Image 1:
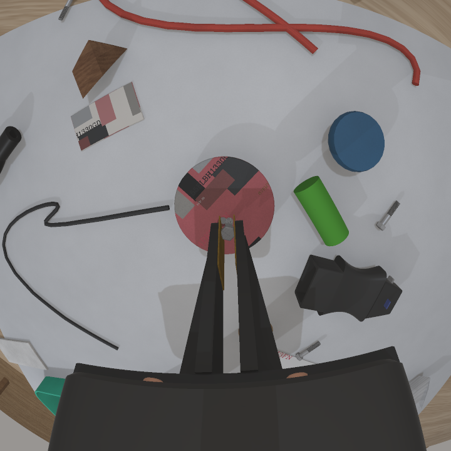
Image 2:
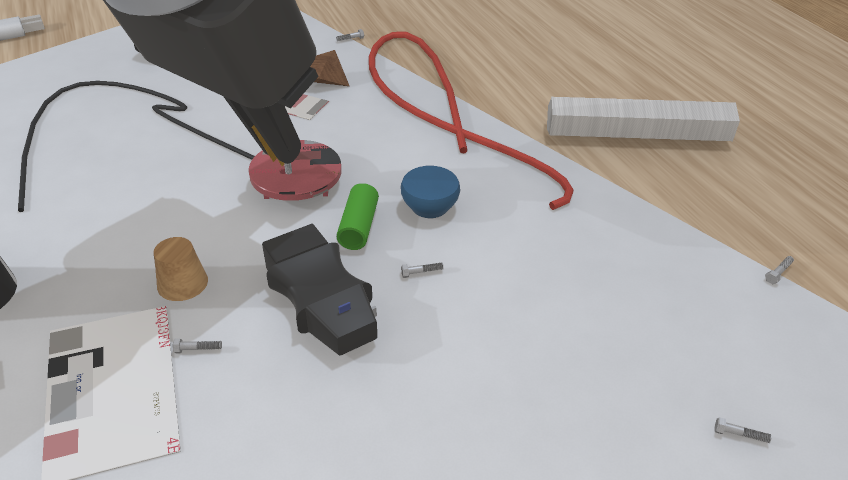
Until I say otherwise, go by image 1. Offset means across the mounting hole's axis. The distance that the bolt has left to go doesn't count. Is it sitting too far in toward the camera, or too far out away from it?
Too far in toward the camera
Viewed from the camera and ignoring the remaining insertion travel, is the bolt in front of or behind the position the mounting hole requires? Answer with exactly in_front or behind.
in_front
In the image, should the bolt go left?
Yes
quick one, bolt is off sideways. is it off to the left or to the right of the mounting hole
to the right
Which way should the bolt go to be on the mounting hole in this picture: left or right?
left
